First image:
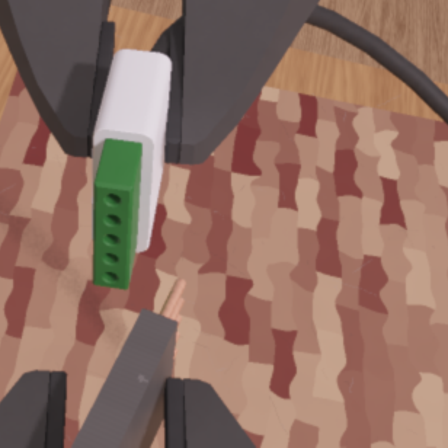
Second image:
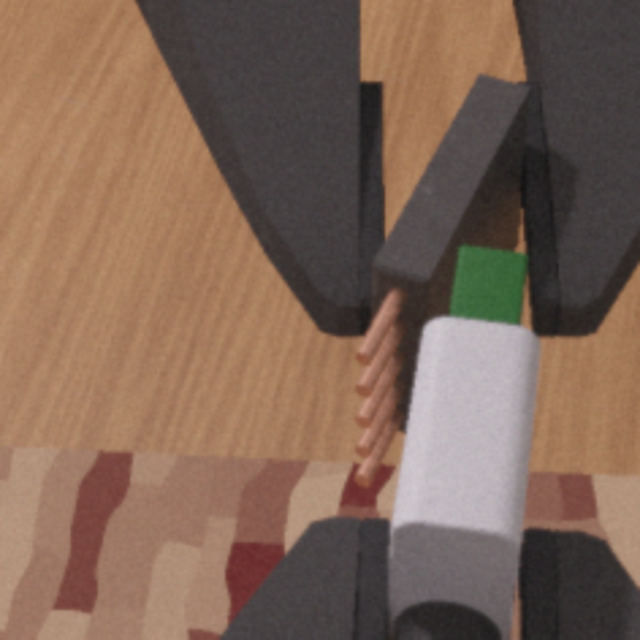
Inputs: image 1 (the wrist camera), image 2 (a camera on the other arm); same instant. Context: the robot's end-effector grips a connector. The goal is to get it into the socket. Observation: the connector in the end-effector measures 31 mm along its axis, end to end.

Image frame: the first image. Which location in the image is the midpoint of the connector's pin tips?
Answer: x=176, y=316
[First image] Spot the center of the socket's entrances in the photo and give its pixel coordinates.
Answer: x=111, y=240
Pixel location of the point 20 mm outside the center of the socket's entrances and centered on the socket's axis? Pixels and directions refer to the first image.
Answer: x=81, y=377
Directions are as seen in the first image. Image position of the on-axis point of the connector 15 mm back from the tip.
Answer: x=131, y=410
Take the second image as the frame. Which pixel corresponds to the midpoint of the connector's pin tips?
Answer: x=362, y=422
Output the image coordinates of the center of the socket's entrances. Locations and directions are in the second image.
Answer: x=487, y=336
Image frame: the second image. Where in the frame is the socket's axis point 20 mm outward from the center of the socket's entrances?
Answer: x=512, y=141
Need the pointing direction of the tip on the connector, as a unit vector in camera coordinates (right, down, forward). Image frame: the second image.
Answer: [-0.40, 0.56, -0.72]
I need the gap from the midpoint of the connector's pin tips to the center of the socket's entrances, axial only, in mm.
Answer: 0.5 mm
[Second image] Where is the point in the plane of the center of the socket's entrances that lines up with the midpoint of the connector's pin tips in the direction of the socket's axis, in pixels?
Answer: x=362, y=426
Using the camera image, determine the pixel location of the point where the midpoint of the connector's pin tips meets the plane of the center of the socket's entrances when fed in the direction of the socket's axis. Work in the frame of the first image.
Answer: x=177, y=314
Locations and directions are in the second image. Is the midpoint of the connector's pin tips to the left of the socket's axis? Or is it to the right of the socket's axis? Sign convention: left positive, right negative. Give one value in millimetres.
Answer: 7.9
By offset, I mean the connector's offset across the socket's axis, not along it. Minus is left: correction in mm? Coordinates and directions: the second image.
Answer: 7.9 mm
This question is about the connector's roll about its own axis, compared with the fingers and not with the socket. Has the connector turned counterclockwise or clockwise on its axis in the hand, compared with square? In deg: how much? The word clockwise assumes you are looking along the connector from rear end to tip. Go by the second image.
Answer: 0 degrees
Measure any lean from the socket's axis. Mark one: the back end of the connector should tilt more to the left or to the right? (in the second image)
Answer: left
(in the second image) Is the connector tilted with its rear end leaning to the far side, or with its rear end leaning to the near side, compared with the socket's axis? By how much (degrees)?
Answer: 0 degrees
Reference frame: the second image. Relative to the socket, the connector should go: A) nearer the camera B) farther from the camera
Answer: A
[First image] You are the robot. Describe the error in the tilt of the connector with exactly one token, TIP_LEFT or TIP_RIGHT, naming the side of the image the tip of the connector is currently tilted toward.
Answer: TIP_RIGHT
